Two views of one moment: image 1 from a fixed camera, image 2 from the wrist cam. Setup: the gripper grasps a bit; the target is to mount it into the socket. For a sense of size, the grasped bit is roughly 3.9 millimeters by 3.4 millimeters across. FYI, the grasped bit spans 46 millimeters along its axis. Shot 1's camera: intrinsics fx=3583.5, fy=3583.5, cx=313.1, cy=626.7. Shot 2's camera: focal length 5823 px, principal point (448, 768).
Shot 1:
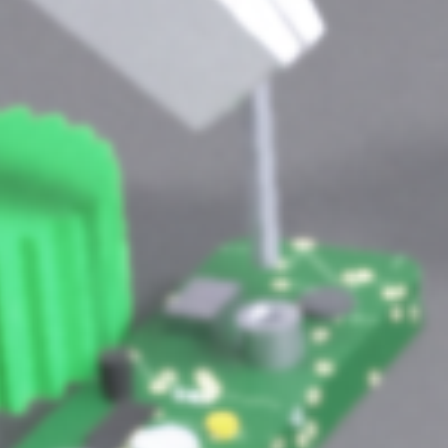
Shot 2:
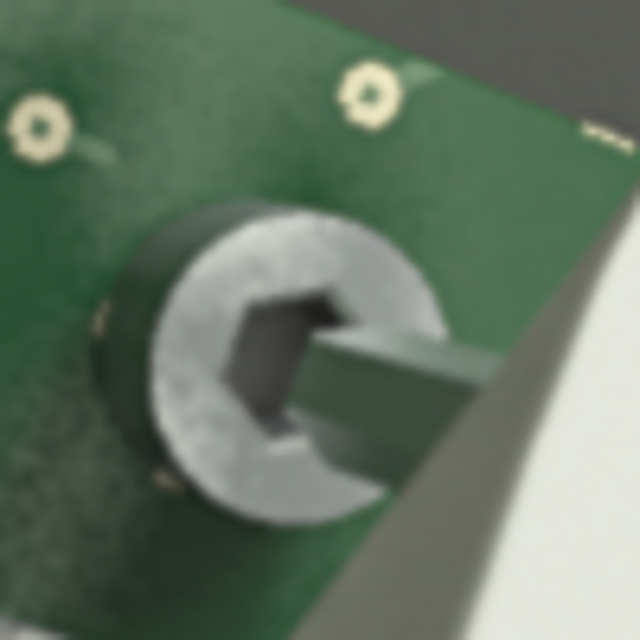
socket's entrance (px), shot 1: (268, 316)
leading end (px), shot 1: (265, 264)
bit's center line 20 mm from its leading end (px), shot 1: (256, 114)
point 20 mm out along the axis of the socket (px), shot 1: (258, 169)
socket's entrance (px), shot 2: (301, 369)
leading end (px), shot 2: (354, 395)
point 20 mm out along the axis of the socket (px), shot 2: (551, 450)
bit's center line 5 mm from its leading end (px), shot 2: (411, 414)
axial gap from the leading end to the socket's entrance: 6.9 mm
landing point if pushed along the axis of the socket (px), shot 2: (276, 369)
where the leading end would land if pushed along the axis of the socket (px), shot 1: (268, 313)

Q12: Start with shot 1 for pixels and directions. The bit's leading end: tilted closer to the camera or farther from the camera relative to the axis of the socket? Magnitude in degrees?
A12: closer, 1 degree

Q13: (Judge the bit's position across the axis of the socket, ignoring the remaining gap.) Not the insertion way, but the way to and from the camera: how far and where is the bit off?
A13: 0.7 mm too far from the camera

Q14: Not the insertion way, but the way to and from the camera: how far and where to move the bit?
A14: 0.7 mm closer to the camera

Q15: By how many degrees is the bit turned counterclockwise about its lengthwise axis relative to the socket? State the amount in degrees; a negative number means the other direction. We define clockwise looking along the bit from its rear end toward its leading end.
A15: -2
